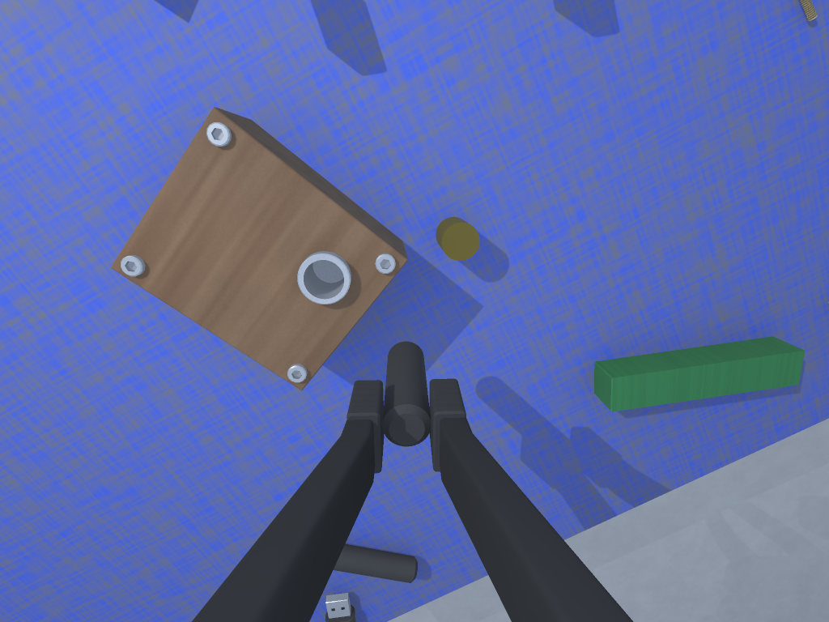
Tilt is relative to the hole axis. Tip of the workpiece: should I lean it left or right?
Left.
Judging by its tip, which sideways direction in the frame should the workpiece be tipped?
Left
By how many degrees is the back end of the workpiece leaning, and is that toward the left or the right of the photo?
3°, toward the left.
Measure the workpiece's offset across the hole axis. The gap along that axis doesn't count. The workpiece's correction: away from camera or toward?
Toward the camera.
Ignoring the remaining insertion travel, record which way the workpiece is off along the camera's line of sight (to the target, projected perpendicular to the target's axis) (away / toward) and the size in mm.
Away, 24.6 mm
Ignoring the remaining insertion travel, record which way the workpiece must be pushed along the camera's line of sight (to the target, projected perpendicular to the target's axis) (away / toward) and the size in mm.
Toward, 24.6 mm
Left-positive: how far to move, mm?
29.7 mm
